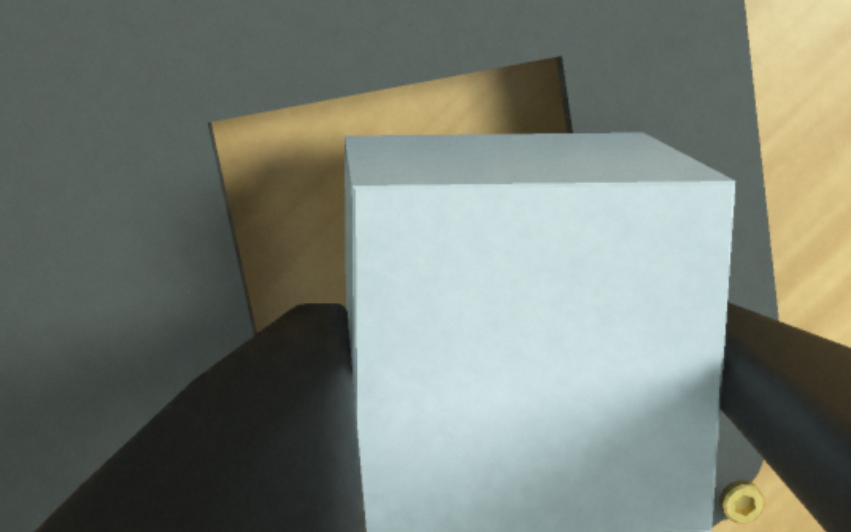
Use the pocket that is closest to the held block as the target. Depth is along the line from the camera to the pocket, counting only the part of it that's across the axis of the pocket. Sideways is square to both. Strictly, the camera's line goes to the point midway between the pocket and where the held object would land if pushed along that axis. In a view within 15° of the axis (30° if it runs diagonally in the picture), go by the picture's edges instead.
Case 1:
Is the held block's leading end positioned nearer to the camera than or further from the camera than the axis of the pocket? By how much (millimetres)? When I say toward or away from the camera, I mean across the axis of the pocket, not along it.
4.3 mm further

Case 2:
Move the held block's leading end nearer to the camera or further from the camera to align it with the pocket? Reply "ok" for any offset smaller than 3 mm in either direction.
Nearer

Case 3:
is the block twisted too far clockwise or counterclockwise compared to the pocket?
clockwise

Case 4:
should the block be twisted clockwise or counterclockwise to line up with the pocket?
counterclockwise

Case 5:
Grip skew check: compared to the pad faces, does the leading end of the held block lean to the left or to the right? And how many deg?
0°

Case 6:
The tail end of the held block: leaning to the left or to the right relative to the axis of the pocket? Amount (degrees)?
0°
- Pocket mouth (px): (416, 260)
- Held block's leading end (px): (491, 278)
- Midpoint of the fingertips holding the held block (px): (504, 324)
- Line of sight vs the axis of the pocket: 16°

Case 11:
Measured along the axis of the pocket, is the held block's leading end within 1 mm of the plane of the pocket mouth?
Yes
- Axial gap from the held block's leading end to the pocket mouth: 0.2 mm
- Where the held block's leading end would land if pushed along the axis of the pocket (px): (491, 277)
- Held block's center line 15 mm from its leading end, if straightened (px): (521, 332)
